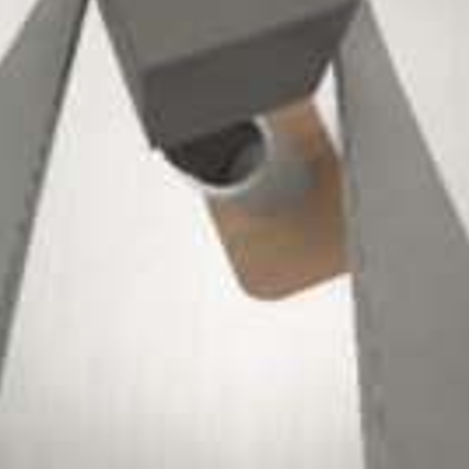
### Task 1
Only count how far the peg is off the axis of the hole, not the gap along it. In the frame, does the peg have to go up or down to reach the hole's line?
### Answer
It has to go up in the frame.
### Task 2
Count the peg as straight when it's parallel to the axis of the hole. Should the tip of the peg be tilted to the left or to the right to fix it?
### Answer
The tip should be tilted to the right.
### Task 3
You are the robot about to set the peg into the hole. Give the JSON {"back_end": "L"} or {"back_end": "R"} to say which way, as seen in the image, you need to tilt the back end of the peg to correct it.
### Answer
{"back_end": "L"}
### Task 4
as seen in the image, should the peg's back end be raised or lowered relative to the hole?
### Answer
it should be lowered.
